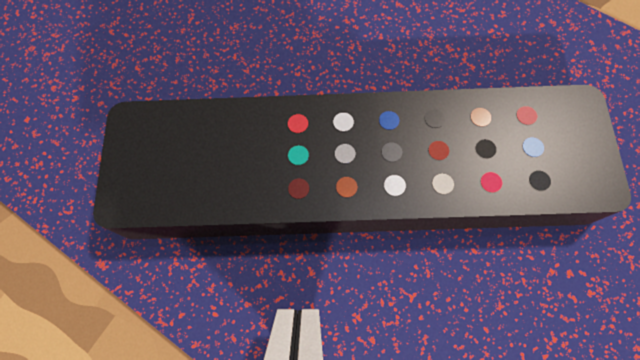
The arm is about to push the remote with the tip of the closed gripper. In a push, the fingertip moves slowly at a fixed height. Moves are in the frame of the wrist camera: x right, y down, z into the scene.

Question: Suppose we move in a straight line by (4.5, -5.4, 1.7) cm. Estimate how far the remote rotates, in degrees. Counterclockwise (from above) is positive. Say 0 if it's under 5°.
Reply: 15
